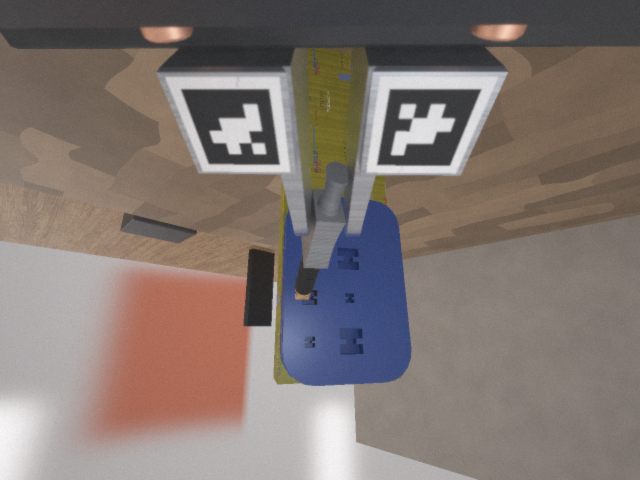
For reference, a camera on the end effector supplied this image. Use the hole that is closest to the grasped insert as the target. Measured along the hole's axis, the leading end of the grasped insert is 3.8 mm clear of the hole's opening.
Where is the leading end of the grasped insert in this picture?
[301, 293]
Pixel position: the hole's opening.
[309, 297]
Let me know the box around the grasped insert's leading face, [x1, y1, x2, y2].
[295, 287, 308, 299]
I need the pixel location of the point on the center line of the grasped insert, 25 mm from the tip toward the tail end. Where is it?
[311, 261]
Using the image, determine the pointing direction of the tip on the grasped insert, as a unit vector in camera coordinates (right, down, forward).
[-0.19, 0.61, 0.77]
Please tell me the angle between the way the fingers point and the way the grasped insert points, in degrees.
12
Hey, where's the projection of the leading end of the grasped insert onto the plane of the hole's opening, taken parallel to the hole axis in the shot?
[300, 294]
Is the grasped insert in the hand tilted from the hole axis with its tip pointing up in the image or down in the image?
Down
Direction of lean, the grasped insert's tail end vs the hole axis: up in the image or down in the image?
Up
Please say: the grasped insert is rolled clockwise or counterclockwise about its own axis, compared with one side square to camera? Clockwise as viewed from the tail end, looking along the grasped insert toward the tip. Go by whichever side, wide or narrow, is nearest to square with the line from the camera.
Counterclockwise
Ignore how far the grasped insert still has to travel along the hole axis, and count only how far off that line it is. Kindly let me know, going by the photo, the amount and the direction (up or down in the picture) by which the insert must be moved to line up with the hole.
Down, 1.0 mm
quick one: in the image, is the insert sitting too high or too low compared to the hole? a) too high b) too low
a
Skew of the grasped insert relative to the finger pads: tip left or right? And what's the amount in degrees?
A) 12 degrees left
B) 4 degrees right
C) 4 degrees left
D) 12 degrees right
A
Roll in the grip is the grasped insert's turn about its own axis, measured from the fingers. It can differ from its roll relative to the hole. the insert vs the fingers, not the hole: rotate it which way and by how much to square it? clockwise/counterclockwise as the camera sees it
clockwise, 7°
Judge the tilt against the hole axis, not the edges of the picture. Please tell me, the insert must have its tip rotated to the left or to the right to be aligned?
To the left.
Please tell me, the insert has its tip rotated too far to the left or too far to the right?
Too far to the right.
